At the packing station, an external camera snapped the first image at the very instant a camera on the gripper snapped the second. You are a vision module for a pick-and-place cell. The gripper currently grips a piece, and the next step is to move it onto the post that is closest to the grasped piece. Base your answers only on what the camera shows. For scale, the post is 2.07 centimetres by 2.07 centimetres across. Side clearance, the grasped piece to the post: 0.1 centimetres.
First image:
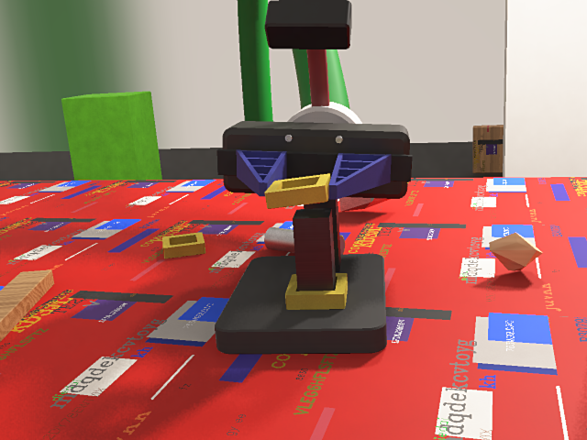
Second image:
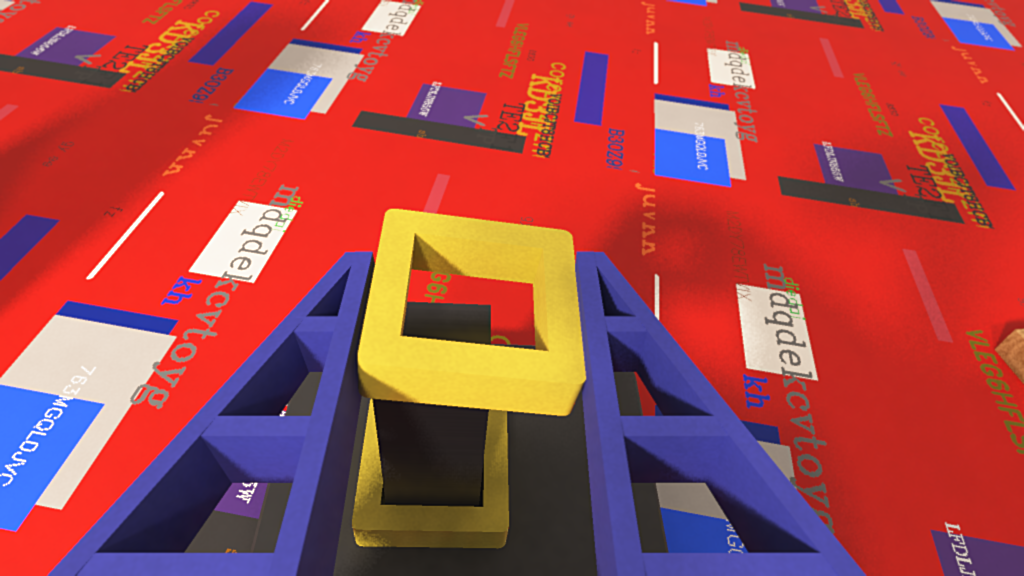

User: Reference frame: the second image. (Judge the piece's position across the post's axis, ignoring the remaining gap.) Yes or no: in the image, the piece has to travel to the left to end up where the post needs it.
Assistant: Yes
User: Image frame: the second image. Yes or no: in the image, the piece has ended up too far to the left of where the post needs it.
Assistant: No
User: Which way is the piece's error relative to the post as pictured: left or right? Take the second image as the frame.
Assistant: Right
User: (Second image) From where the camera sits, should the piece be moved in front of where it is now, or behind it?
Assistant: behind
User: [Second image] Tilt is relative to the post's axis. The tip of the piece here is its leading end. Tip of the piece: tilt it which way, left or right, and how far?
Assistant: 5° to the right
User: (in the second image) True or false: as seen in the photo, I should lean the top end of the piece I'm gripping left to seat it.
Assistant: True
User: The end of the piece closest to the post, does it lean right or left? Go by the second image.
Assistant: It leans left.
